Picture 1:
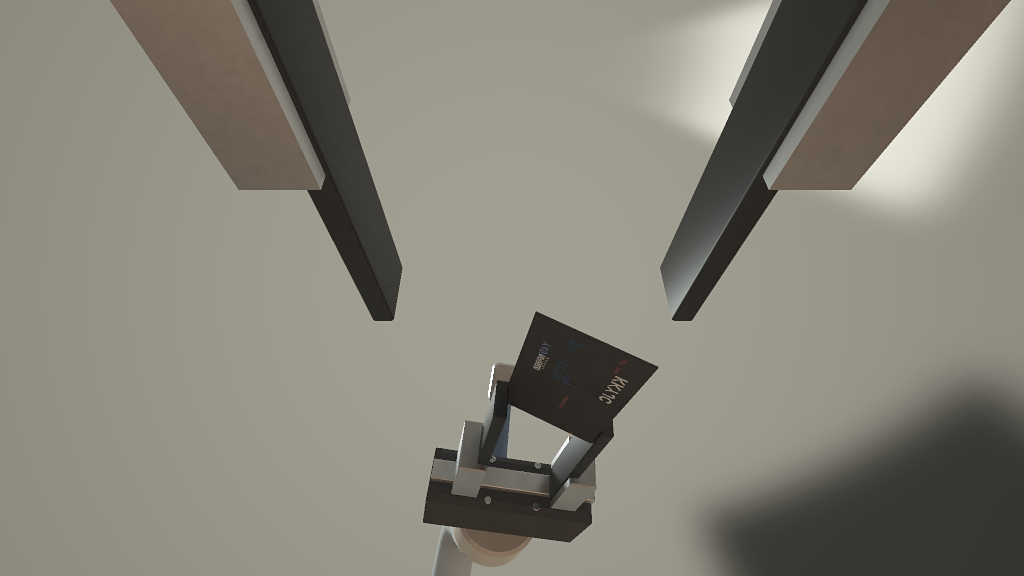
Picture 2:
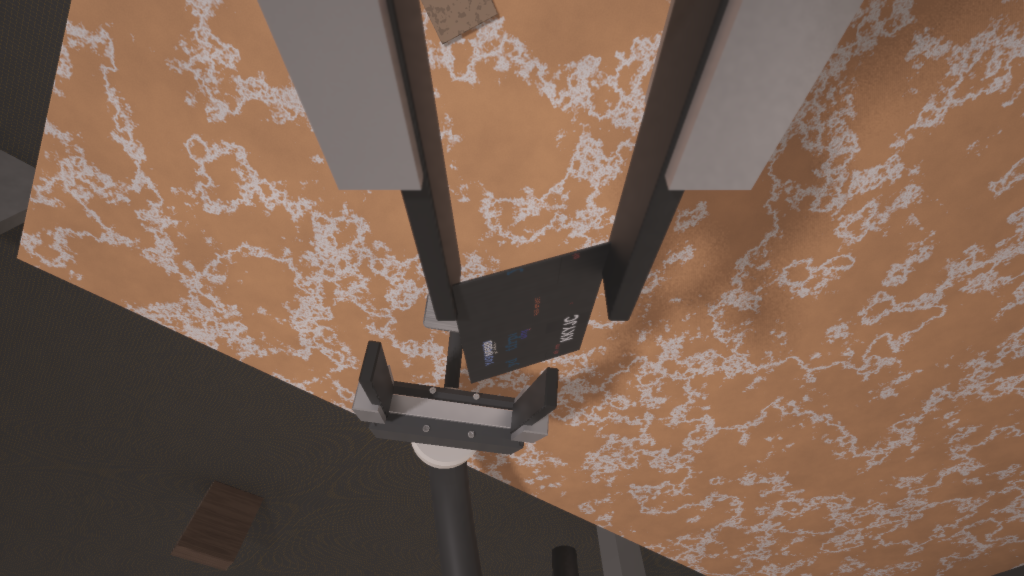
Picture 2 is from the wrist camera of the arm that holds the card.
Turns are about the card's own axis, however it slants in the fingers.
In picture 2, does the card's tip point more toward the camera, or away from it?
Away
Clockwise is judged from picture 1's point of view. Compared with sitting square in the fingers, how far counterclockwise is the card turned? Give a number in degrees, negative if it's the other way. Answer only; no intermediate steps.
-18
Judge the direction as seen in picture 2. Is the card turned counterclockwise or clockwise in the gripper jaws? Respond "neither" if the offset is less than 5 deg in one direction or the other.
Counterclockwise
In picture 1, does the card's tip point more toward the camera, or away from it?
Toward
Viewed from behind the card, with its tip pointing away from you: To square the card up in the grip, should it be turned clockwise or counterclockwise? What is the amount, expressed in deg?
Clockwise, 18 deg
